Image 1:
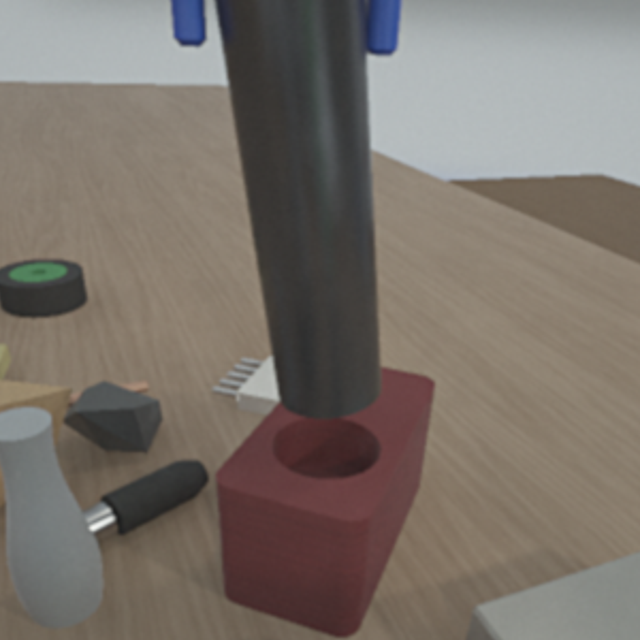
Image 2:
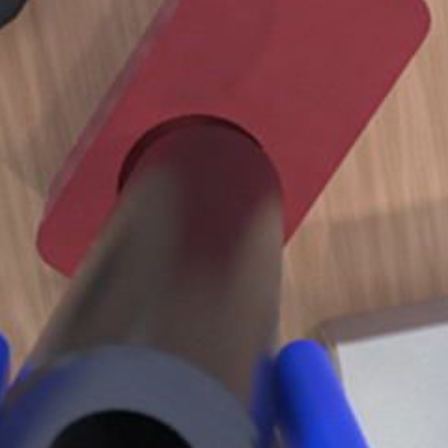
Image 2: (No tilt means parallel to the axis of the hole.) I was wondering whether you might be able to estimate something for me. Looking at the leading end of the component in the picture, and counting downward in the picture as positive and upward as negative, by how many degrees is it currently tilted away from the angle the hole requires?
-2°
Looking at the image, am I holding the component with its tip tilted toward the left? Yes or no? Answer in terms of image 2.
No
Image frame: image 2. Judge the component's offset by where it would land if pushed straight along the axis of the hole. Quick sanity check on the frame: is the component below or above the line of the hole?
Above
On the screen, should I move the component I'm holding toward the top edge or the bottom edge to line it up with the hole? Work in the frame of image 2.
bottom
